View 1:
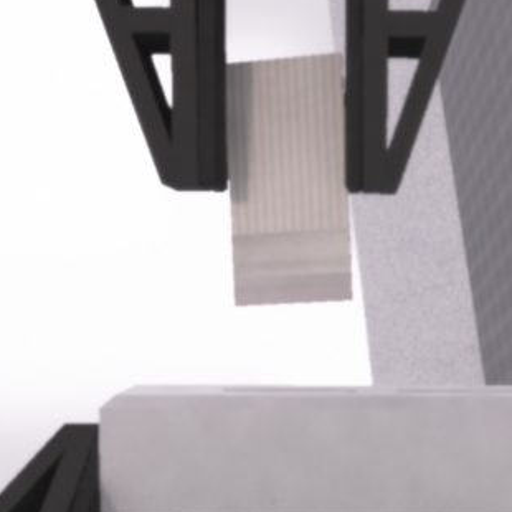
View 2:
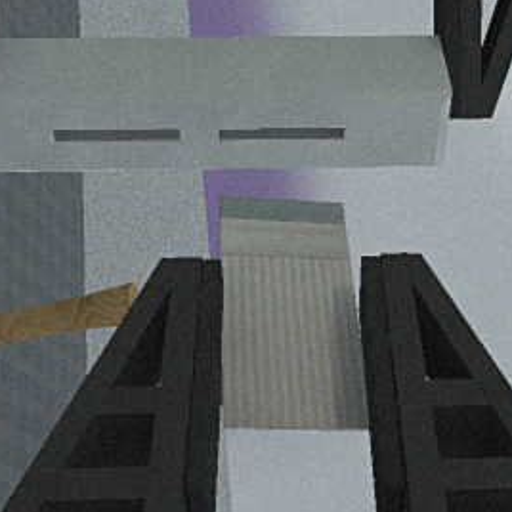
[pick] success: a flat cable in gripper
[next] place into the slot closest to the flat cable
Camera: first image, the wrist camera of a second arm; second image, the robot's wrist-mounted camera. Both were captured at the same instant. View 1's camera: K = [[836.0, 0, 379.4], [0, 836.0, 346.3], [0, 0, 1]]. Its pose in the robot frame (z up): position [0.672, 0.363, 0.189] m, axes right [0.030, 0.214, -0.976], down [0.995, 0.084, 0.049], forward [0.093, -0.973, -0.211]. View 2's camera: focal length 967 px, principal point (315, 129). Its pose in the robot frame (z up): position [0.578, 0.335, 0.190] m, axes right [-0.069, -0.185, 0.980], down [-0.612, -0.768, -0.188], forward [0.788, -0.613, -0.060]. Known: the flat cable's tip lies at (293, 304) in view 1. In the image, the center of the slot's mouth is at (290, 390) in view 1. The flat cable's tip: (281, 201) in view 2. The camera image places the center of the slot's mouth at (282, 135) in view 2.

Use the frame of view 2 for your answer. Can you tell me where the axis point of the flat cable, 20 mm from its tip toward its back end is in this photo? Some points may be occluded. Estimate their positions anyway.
(290, 323)
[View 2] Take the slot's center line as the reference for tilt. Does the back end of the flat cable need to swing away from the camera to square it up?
No
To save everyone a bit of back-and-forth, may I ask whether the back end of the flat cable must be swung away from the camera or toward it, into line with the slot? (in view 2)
Toward
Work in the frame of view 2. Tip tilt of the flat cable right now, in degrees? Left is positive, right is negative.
+3°
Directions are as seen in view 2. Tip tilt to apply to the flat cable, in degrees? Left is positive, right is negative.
-3°
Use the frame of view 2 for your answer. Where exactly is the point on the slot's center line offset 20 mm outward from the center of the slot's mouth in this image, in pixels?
(282, 232)
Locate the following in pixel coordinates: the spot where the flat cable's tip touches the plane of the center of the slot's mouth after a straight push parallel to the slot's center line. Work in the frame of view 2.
(281, 147)
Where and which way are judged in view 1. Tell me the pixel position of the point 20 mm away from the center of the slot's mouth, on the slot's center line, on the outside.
(290, 243)
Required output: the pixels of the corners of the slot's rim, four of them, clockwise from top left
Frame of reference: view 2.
(219, 130), (344, 128), (344, 140), (219, 141)
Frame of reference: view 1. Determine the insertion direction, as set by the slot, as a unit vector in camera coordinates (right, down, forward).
[-0.01, 1.00, 0.08]
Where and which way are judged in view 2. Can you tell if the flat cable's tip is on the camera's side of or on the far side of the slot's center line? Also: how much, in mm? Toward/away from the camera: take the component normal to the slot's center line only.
2.2 mm to the far side
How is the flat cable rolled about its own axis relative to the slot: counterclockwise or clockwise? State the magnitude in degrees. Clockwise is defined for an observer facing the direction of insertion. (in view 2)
9° clockwise
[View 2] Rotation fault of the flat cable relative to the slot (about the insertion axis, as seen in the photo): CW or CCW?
CW
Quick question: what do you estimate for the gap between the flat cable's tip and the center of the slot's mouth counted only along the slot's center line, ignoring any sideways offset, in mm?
11.7
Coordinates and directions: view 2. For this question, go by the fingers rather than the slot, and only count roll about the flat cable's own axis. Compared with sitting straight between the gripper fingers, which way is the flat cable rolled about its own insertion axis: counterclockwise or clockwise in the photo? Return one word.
clockwise
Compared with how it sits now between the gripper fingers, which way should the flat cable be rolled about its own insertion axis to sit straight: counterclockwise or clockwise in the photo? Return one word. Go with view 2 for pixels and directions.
counterclockwise
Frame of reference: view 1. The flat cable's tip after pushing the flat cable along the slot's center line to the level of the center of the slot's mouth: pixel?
(293, 388)
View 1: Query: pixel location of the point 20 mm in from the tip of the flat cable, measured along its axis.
(286, 160)
